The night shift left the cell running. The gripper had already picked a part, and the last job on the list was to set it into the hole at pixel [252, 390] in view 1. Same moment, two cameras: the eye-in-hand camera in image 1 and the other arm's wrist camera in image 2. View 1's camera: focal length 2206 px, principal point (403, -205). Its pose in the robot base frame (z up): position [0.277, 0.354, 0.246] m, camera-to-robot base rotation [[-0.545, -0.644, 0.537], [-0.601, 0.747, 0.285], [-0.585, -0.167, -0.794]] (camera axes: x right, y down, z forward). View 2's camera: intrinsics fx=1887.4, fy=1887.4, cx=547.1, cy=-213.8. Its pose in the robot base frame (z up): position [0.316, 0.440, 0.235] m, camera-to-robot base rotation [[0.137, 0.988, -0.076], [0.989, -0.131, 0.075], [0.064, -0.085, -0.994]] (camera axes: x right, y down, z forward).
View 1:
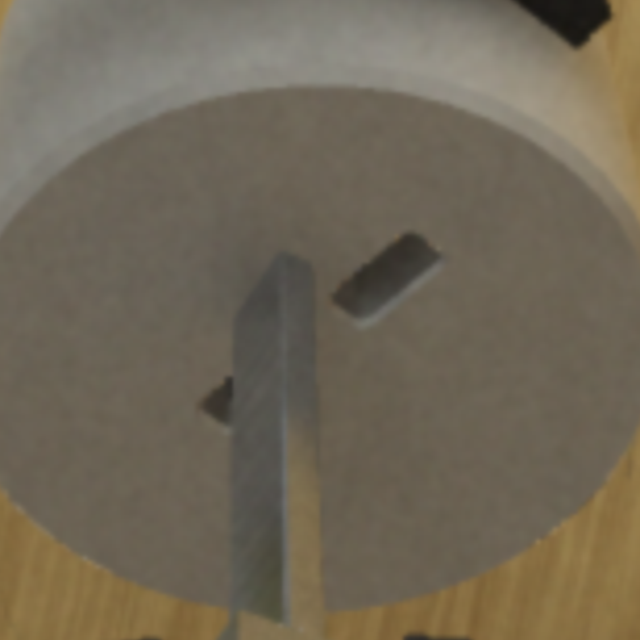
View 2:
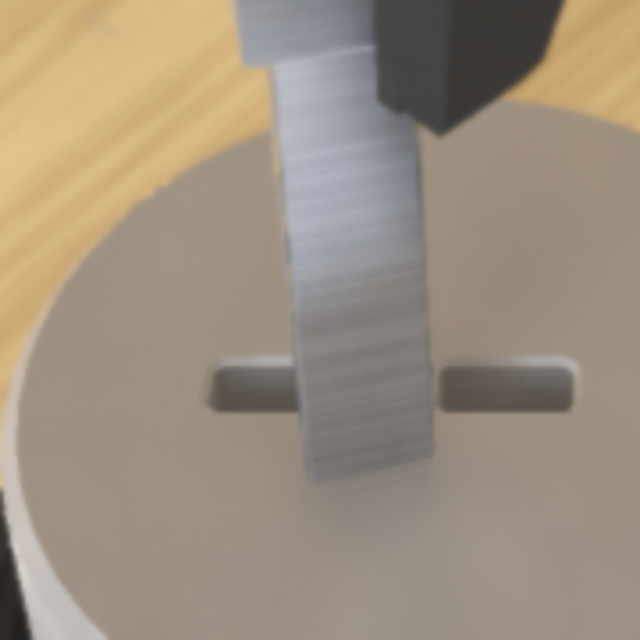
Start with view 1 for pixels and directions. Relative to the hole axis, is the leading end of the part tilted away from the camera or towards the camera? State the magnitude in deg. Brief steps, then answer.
Leading end at (272, 290)
30 mm back along its center line: (276, 627)
If it were straight, that would be at (276, 627)
The difference has a component of 0.0 px towards the camera
At about 11.51 px/mm, that's 0.0 / 11.51 = 0.0 mm
Its rear end leans asin(0.0 / 30) = 0° that way
Answer: 0°

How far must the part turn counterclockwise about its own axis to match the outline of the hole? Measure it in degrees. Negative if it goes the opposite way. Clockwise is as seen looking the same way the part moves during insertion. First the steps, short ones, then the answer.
Across its leading end, its midline runs from (255, 284) to (289, 297)
Matched to the hole, that would run from (258, 280) to (286, 300)
So it's rolled about 15° counterclockwise
Answer: -15

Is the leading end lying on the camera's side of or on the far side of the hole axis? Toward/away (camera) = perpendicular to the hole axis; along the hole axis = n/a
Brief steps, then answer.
View 1: leading end at (272, 290), hole at (252, 390)
View 2: leading end at (368, 455), hole at (505, 384)
Let g be the gap along the axis, d the offset away from view 1's camera, and s the offset to the right in view 1
s ≈ 1.5 mm
In view 1 it looks -6.9 mm out along the axis: 0.69 g + 0.72 d = -6.9
In view 2 it looks -8.3 mm across the axis (right is positive): 0.75 d - 0.66 s = -8.3
Solving: g = 0.2 mm, d = -9.7 mm
Answer: camera's side

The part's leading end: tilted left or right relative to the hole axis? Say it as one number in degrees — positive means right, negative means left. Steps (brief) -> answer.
Leading end at (272, 290)
30 mm back along its center line: (276, 627)
If it were straight, that would be at (276, 627)
The difference has a component of 0.0 px left
At about 16.48 px/mm, that's 0.0 / 16.48 = 0.0 mm
Its rear end leans asin(0.0 / 30) = 0° that way
Answer: 0
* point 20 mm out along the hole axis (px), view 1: (252, 605)
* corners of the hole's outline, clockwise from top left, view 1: (195, 410), (273, 345), (310, 370), (231, 434)
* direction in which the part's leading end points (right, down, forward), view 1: [-0.06, -0.48, 0.87]
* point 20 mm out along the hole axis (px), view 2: (501, 138)
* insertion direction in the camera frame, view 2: [0.00, 0.86, 0.51]
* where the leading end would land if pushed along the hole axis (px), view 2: (368, 457)
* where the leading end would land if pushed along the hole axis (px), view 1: (272, 289)

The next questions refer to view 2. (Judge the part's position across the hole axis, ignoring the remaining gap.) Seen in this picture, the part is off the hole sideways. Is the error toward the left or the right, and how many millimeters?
Toward the left, 8.5 mm

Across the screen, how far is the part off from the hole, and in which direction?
8.5 mm to the left
